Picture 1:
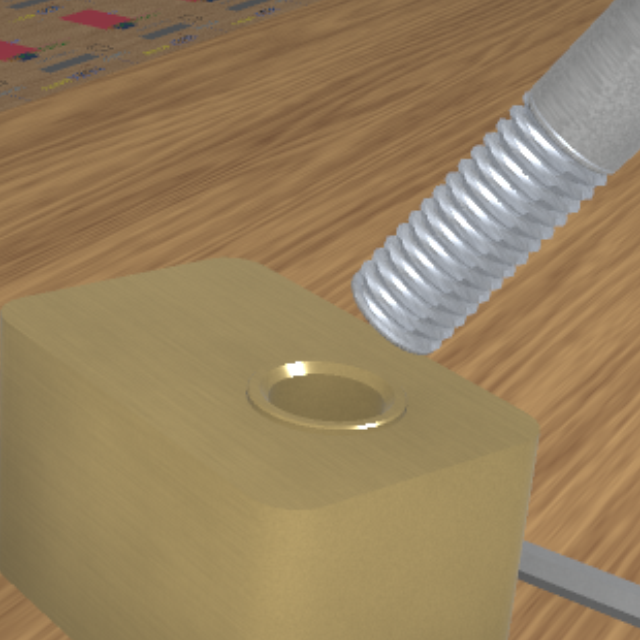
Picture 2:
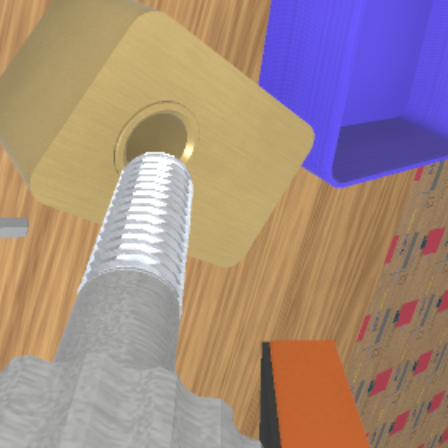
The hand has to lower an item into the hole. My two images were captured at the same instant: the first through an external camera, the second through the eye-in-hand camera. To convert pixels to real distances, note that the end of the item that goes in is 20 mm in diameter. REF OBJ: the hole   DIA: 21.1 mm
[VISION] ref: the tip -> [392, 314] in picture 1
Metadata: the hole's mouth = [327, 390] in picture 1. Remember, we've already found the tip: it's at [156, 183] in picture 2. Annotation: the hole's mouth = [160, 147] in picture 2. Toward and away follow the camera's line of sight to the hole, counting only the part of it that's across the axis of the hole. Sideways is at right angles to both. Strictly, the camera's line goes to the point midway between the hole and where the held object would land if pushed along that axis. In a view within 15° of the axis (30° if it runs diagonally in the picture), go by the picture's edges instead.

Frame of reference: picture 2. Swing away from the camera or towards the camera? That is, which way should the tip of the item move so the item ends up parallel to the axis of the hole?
towards

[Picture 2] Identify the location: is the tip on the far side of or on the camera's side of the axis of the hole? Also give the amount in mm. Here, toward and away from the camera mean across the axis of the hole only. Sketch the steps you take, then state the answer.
Picture 2: tip at [156, 183], hole at [160, 147]
Picture 1: tip at [392, 314], hole at [327, 390]
Let g be the gap along the axis, d the offset away from picture 2's camera, and s the offset downward in picture 2
s ≈ 8.1 mm
In picture 2 it looks 5.4 mm out along the axis: 0.63 g + 0.78 d - 0.03 s = 5.4
In picture 1 it looks 14.3 mm out along the axis: 0.9 g + 0.37 d + 0.21 s = 14.3
Solving: g = 16.5 mm, d = -6.1 mm
Answer: 6.1 mm to the camera's side

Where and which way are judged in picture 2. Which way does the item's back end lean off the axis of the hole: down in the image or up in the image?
down
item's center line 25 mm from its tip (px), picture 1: [487, 218]
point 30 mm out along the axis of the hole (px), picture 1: [342, 234]
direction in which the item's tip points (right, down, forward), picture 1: [-0.60, 0.65, 0.47]
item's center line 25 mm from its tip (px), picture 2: [143, 240]
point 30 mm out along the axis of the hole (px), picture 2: [216, 194]
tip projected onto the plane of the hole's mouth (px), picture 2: [130, 157]
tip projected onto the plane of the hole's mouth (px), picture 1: [382, 398]

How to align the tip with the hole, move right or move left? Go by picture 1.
left

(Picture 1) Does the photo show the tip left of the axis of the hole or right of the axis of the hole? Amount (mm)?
10.0 mm right
